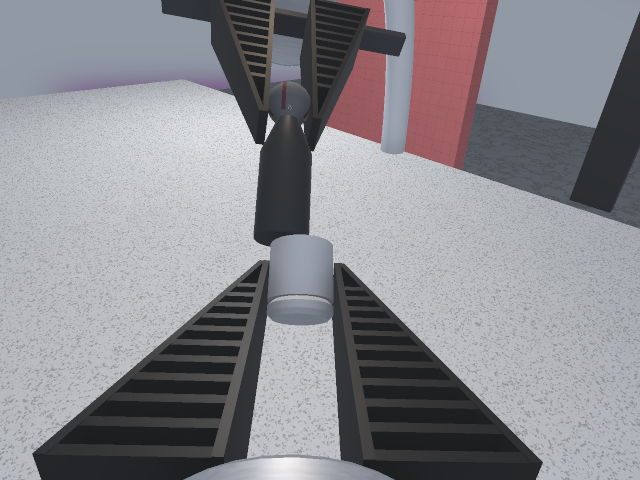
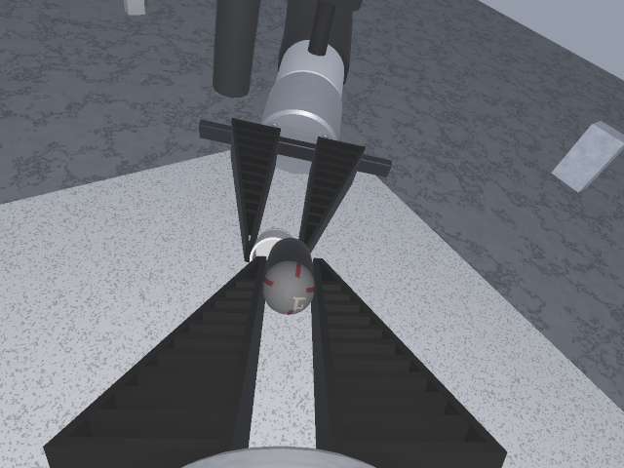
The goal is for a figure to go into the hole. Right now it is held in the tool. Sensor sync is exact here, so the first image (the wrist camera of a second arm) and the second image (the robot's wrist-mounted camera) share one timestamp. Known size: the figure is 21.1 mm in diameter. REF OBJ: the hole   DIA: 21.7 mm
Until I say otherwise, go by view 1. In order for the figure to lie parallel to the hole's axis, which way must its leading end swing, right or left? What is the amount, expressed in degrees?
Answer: 1° right
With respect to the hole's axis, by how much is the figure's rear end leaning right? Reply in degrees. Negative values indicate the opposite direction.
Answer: 1
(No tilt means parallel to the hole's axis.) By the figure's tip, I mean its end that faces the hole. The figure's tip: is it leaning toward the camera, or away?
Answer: away
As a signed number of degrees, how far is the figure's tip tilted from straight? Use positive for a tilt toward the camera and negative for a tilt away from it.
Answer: -5°
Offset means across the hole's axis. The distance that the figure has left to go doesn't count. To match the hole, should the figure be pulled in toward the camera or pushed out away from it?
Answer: Pushed out
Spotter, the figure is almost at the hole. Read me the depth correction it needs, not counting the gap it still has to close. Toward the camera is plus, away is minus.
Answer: -3.0 mm
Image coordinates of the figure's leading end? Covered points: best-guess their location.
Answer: (281, 240)
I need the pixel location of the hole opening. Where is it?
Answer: (301, 246)
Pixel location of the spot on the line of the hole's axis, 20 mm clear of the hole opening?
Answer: (303, 200)
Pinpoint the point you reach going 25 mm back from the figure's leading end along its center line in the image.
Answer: (284, 180)
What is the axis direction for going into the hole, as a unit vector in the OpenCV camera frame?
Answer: [-0.01, 0.92, -0.38]
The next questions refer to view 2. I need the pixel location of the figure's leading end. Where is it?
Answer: (290, 258)
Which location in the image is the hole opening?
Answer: (273, 260)
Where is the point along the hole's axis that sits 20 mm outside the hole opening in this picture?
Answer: (271, 271)
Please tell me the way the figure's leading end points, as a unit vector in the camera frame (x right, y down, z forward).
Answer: [-0.05, -0.11, 0.99]
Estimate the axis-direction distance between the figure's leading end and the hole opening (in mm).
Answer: 1.1
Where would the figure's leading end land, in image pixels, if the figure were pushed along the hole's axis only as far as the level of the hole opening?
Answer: (290, 257)
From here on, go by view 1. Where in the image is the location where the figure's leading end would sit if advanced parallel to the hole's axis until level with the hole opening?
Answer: (281, 243)
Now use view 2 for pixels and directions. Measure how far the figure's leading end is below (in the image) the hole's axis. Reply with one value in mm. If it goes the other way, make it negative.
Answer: -1.5
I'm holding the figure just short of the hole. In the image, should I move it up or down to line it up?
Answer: down
